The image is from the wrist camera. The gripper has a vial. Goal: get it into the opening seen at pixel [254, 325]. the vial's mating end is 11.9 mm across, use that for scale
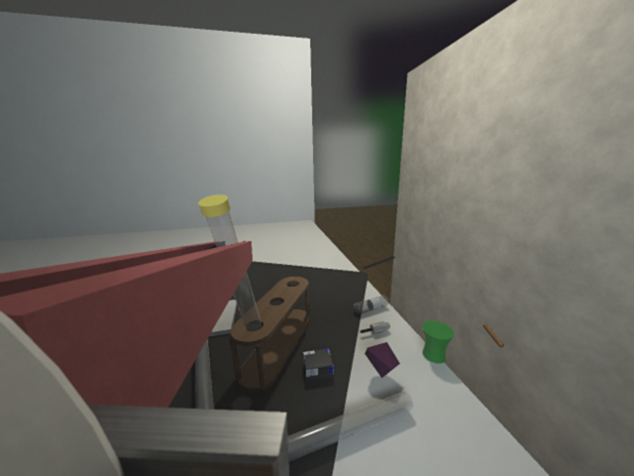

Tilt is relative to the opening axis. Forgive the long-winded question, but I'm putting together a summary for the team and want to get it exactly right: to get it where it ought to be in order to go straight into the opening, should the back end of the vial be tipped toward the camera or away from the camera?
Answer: Away
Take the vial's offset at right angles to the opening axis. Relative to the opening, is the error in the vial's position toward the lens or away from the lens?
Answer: Toward the lens
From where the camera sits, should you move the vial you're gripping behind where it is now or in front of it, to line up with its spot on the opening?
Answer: Behind
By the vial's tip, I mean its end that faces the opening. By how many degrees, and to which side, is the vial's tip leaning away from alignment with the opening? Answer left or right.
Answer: 7 degrees, right
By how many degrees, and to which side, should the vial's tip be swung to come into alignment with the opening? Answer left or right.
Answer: 7 degrees, left
